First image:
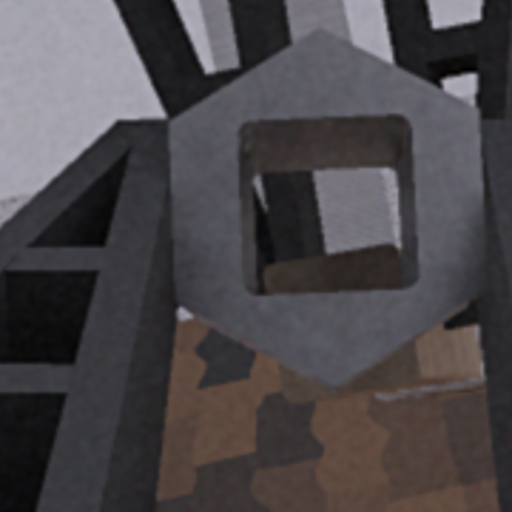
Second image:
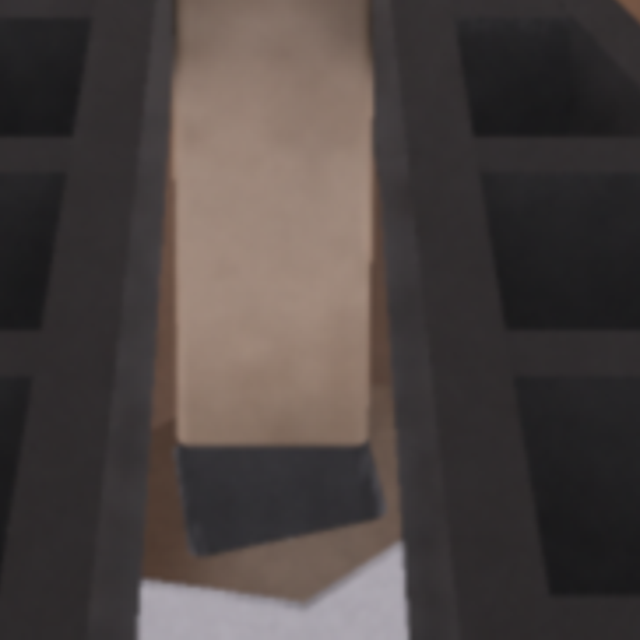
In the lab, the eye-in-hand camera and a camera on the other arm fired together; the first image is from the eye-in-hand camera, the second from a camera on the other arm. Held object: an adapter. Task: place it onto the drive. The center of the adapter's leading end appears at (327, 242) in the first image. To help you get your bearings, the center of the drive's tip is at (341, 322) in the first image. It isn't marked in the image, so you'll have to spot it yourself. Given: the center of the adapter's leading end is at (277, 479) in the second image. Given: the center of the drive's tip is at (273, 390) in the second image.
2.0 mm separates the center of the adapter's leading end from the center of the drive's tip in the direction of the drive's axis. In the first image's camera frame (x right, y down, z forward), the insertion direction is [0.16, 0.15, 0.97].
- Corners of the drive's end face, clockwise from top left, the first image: (262, 265), (397, 241), (422, 380), (284, 404)
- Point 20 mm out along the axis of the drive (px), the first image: (304, 318)
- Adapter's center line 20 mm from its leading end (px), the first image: (327, 222)
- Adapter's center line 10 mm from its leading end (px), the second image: (300, 604)
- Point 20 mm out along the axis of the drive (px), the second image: (273, 635)
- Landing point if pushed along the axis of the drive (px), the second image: (277, 453)
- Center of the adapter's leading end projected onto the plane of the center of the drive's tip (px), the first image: (331, 243)
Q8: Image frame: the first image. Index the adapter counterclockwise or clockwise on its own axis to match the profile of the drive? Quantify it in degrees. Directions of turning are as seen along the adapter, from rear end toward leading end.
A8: 7° counterclockwise
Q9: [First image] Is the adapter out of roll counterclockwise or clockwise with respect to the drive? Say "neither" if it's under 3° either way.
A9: Clockwise
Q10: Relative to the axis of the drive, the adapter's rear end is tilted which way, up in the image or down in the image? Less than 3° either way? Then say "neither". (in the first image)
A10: neither
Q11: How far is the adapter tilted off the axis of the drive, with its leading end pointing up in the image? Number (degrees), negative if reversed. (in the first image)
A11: -1
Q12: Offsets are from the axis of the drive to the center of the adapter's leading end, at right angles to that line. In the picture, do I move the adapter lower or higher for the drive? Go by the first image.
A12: Move it lower in the picture.
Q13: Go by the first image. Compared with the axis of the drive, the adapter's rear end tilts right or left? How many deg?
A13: 9° right
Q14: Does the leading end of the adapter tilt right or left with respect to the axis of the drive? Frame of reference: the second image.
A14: Left
